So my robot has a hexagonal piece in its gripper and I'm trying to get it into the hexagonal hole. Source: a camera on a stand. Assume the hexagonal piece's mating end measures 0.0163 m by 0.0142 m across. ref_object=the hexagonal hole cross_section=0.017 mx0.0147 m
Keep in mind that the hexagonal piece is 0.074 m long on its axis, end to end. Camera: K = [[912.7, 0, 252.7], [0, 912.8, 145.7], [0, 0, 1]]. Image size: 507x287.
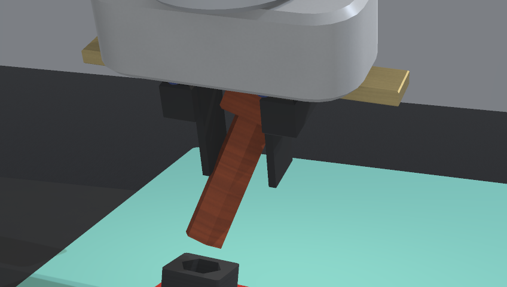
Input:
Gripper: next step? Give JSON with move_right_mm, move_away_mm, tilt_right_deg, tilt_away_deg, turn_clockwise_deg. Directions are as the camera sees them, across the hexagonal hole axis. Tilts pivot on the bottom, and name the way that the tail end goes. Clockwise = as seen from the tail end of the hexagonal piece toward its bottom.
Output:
{"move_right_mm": -0.1, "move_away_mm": -0.2, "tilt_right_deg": -19, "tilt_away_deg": -9, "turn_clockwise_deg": 0}
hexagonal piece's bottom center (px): [203, 240]
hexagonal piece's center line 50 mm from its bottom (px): [252, 123]
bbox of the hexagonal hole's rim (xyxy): [182, 259, 220, 273]
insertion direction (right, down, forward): [-0.08, 0.97, 0.22]
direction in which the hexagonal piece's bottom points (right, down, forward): [-0.39, 0.92, 0.05]
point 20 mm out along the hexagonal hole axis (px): [204, 217]
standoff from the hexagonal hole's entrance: 10.7 mm
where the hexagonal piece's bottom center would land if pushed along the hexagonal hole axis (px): [201, 265]
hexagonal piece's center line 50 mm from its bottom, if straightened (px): [212, 116]
